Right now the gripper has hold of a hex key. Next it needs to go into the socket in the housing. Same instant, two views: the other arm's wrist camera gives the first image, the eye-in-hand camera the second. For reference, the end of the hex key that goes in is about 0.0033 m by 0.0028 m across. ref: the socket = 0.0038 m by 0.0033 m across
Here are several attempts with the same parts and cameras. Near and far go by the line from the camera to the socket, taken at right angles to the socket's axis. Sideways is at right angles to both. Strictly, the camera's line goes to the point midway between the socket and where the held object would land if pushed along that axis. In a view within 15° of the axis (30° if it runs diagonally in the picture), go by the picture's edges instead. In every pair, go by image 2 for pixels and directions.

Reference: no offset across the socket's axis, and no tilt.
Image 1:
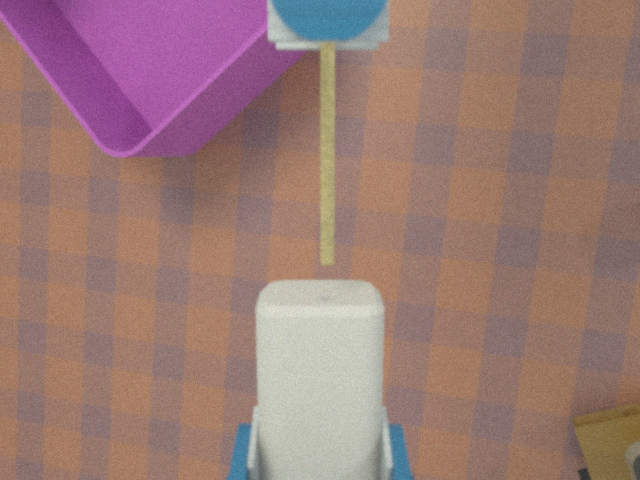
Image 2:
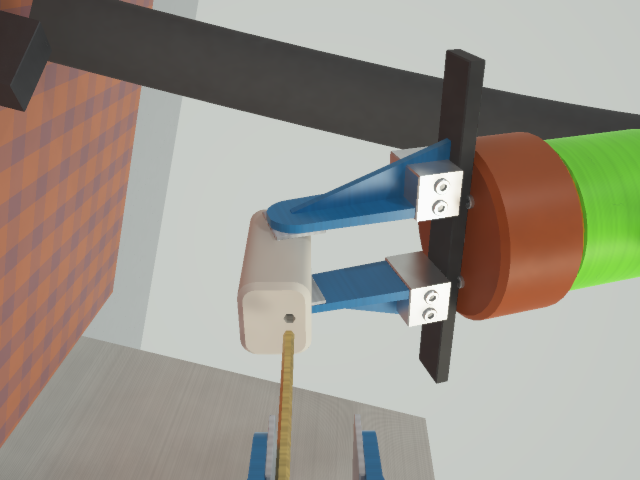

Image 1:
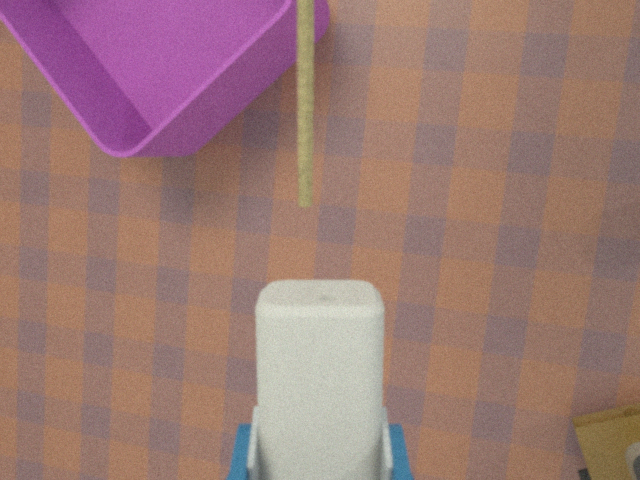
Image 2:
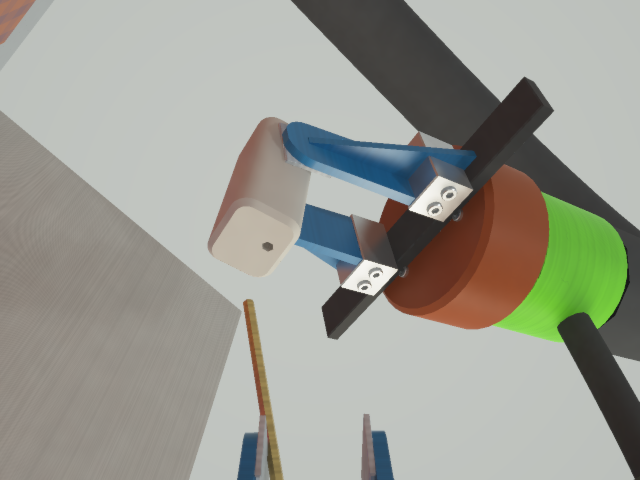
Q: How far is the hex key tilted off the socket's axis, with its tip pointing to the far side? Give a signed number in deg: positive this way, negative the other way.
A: -5.0
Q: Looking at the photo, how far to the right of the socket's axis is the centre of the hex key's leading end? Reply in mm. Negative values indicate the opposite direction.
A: -1.6
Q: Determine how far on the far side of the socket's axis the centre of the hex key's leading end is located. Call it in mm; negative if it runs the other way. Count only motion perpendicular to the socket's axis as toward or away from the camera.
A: 4.3
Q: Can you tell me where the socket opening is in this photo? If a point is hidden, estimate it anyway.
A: (267, 246)
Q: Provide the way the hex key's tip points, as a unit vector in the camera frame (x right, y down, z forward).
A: [-0.20, -0.72, 0.66]
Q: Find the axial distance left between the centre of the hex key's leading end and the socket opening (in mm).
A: 20.1

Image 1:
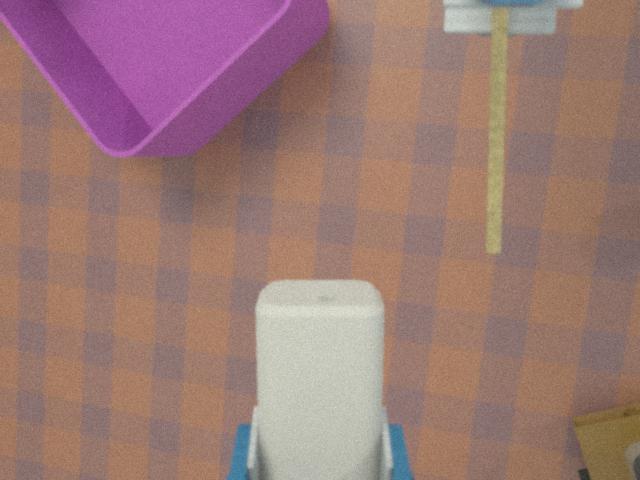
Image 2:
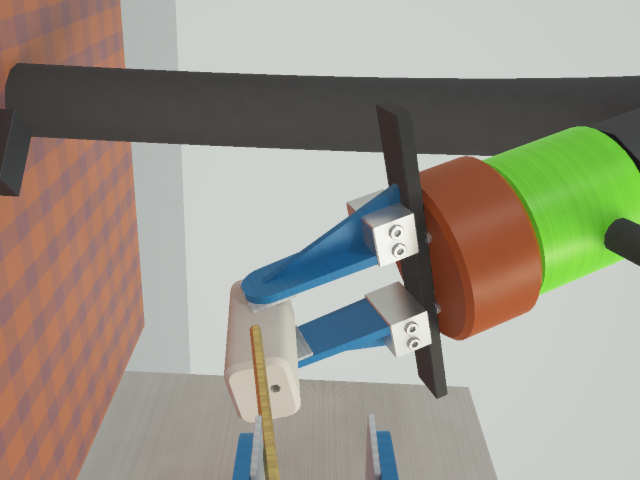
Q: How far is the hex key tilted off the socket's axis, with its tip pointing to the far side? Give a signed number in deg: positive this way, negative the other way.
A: -1.9
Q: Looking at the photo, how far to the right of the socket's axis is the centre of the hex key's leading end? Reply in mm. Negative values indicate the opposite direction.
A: -6.1
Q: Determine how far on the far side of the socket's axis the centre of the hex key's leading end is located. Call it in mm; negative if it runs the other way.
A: -33.5
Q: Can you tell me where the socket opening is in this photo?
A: (275, 388)
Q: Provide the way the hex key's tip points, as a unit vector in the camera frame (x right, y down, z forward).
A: [-0.16, -0.53, 0.83]
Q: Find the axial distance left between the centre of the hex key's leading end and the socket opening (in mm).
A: 10.5

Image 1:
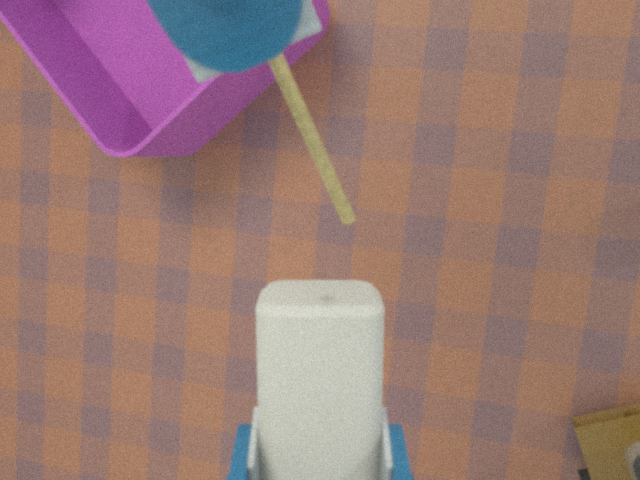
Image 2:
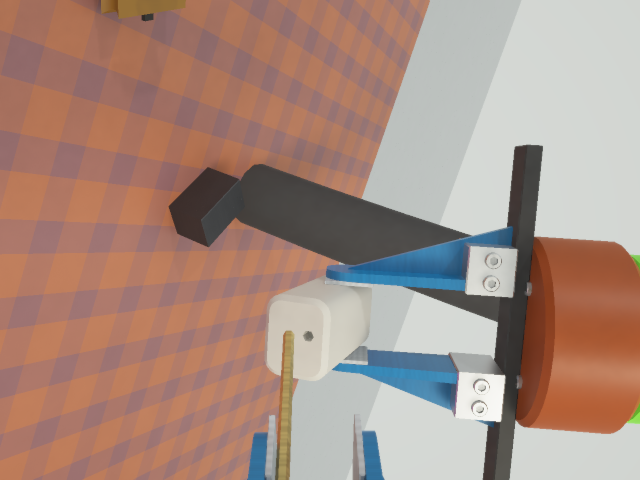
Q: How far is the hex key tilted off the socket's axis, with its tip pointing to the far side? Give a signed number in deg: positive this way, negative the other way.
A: 3.7
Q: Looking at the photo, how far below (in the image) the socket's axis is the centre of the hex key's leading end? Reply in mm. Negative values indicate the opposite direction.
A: -3.6
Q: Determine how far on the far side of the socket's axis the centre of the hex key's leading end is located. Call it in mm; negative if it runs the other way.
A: -2.8
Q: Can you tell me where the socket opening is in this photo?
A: (308, 336)
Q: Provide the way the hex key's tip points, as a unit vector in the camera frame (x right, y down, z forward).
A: [-0.01, -0.48, 0.88]
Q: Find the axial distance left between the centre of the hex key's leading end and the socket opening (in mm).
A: 16.7
